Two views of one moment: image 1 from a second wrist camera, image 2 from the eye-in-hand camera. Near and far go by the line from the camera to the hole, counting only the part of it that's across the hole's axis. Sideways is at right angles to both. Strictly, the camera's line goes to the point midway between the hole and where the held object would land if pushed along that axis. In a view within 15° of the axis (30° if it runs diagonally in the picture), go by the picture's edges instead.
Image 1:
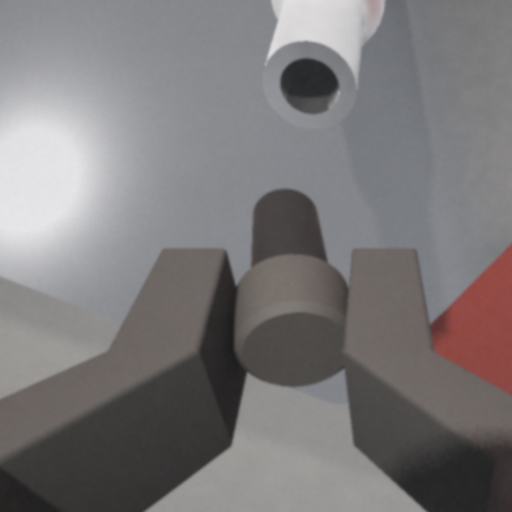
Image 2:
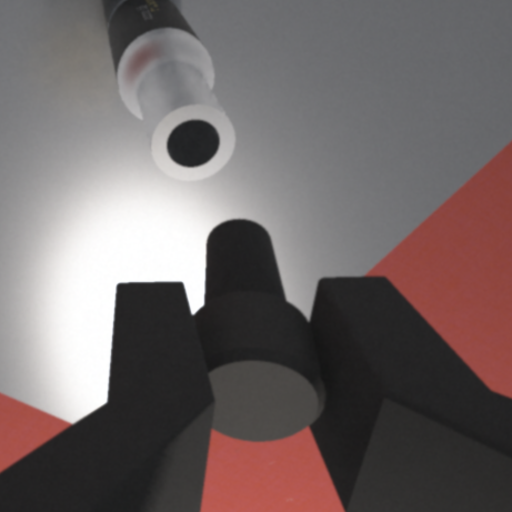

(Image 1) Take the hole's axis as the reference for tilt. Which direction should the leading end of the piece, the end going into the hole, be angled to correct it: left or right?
right
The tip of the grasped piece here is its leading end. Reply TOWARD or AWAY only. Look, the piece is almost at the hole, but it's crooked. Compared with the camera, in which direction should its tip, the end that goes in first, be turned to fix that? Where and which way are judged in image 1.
TOWARD
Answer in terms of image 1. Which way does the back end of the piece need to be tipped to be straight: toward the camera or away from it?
The back end needs to be tipped away from the camera.
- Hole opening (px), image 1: (309,87)
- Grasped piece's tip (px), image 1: (285,216)
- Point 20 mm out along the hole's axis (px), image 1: (298,143)
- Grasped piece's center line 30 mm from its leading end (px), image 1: (297,350)
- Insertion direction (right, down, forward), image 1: [0.00, -0.75, 0.66]
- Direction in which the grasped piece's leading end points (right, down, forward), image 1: [-0.18, -0.71, 0.68]
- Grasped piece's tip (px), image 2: (238,245)
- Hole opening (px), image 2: (193,143)
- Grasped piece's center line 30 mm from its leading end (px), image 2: (254,402)
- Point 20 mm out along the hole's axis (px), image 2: (212,189)
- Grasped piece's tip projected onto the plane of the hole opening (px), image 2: (193,140)
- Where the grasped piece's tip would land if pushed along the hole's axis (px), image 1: (310,91)
